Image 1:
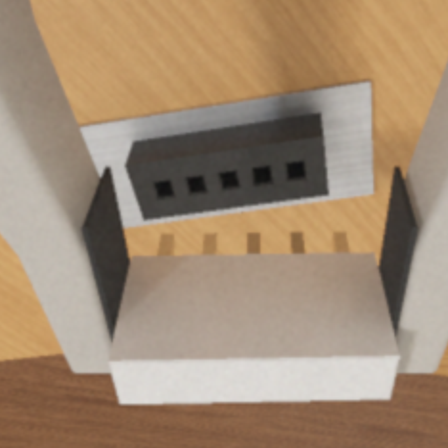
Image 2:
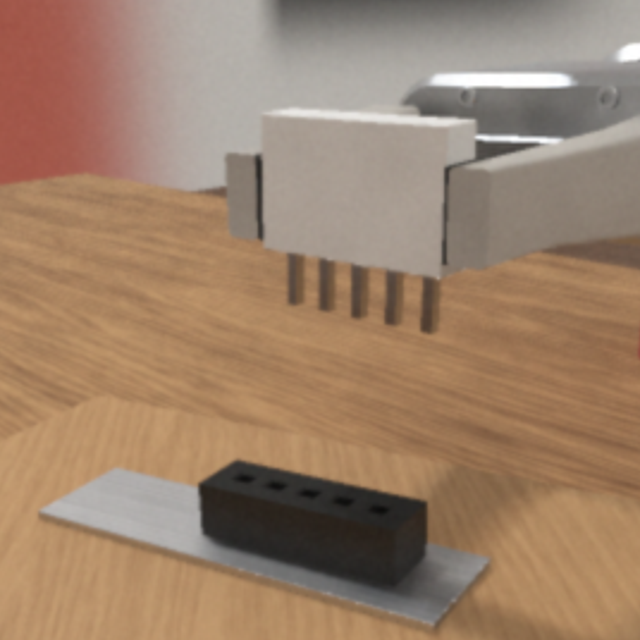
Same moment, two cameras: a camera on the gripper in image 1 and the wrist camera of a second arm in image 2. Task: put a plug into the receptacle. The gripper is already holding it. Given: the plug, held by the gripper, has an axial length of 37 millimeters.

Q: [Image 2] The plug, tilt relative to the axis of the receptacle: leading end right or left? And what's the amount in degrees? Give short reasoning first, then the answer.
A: Leading end at (359, 316)
30 mm back along its center line: (362, 157)
If it were straight, that would be at (358, 157)
The difference has a component of 3.7 px right
At about 5.51 px/mm, that's 3.7 / 5.51 = 0.7 mm
Its rear end leans asin(0.7 / 30) = 1° that way, so its leading end points left
Final answer: 1° left
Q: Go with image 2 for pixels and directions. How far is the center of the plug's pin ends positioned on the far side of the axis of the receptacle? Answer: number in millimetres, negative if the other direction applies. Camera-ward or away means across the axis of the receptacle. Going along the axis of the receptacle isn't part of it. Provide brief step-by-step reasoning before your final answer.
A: Image 2: leading end at (359, 316), receptacle at (309, 492)
Image 1: leading end at (253, 238), receptacle at (228, 180)
Let g be the gap along the axis, d the offset away from image 2's camera, and s the offset to the right in image 2
s ≈ 10.5 mm
In image 2 it looks 33.9 mm out along the axis: 0.91 g + 0.42 d - 0.01 s = 33.9
In image 1 it looks 9.4 mm out along the axis: 0.48 g - 0.61 d - 0.63 s = 9.4
Solving: g = 36.3 mm, d = 2.3 mm
Final answer: 2.3
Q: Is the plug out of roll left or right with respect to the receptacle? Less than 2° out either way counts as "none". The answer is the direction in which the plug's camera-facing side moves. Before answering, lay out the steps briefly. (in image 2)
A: Across its leading end, its midline runs from (291, 302) to (434, 332)
Matched to the receptacle, that would run from (284, 305) to (441, 329)
So it's rolled about 9° left
Final answer: left
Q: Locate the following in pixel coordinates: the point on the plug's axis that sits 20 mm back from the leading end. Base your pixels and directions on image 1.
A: (254, 306)
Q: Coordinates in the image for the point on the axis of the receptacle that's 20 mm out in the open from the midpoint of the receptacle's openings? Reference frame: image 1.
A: (224, 227)
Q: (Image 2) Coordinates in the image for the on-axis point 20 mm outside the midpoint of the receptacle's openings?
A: (307, 401)
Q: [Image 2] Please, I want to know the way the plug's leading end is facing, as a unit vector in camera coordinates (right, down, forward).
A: [0.02, 0.91, 0.42]
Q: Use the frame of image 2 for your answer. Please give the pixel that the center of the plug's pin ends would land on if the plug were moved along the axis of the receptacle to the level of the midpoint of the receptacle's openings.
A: (359, 486)
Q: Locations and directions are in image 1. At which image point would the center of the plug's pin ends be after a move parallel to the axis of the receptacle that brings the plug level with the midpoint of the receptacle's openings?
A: (256, 147)
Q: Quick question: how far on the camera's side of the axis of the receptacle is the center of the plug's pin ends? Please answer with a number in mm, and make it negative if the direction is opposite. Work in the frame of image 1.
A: 8.9
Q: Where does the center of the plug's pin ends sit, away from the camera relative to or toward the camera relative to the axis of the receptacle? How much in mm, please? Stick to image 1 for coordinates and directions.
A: 8.9 mm toward
